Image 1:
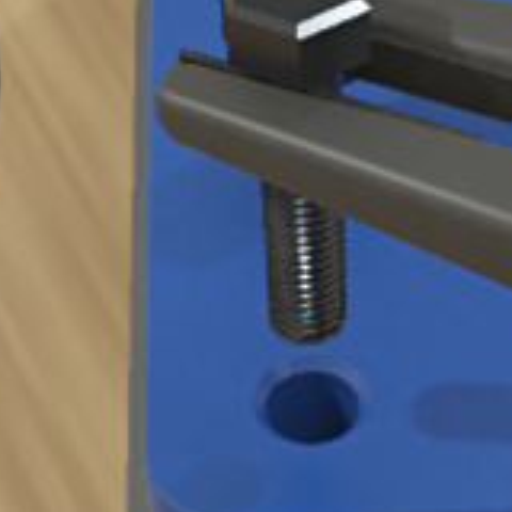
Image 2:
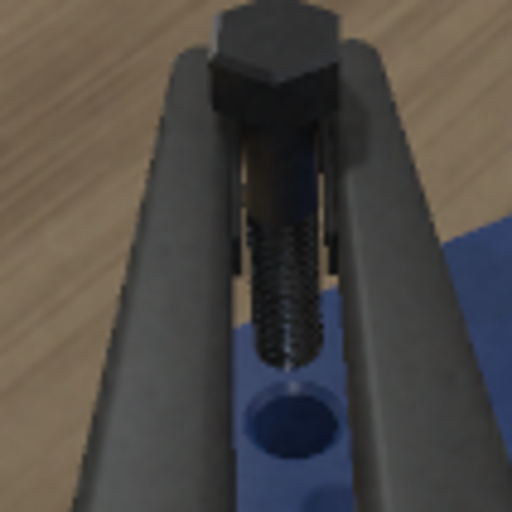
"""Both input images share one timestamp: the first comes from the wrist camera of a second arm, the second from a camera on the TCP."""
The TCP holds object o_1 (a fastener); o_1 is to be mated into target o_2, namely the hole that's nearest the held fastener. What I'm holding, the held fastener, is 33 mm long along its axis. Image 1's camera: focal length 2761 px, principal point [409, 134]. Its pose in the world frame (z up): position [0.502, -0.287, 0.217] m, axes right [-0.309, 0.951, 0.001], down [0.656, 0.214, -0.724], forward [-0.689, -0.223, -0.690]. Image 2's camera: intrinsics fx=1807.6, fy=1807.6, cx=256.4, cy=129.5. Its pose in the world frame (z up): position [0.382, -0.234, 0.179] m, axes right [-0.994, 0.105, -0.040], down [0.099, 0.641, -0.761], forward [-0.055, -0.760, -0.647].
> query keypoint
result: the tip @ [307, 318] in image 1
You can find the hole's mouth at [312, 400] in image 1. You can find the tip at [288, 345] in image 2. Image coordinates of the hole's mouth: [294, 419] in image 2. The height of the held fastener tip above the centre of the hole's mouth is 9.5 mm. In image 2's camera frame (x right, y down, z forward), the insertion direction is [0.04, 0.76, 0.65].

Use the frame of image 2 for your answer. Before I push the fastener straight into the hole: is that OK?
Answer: Yes. It's lined up and straight, so guide it straight in.
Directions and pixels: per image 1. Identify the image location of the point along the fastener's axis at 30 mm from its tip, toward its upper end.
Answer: [296, 11]
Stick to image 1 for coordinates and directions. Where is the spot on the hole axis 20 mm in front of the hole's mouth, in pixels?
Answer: [305, 215]
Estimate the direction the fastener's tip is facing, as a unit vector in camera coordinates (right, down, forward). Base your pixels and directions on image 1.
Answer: [0.00, 0.72, 0.69]
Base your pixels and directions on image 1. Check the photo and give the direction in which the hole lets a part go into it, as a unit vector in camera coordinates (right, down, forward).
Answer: [0.00, 0.72, 0.69]
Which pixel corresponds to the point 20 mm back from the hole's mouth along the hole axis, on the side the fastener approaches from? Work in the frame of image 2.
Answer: [288, 255]
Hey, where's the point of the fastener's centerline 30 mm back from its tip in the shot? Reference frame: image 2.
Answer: [276, 63]
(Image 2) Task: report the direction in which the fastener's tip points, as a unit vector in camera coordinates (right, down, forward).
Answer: [0.04, 0.76, 0.65]
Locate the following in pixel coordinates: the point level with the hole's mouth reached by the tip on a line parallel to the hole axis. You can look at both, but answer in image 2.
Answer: [291, 420]
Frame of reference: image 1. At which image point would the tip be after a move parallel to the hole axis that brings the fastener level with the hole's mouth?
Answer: [310, 403]
